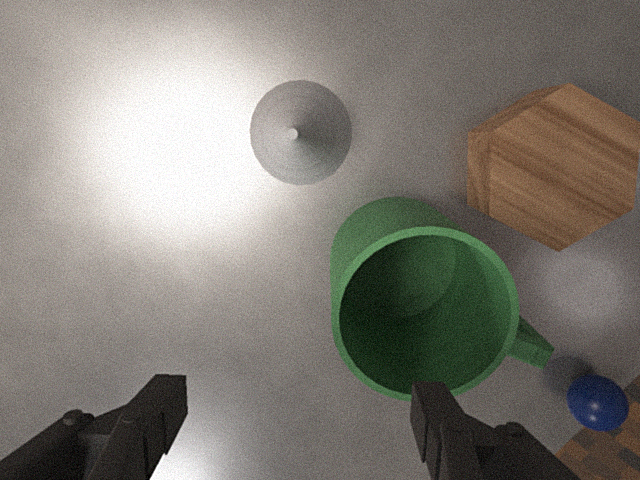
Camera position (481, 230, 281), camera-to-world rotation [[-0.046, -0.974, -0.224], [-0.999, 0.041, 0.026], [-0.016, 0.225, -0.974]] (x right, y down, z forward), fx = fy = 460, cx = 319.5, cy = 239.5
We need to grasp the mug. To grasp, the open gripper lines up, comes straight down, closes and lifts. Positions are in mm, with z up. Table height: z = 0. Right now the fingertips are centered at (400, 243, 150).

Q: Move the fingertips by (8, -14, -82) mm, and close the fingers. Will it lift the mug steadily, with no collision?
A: Yes.

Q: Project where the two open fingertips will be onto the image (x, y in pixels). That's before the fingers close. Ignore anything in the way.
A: (263, 285) and (409, 289)
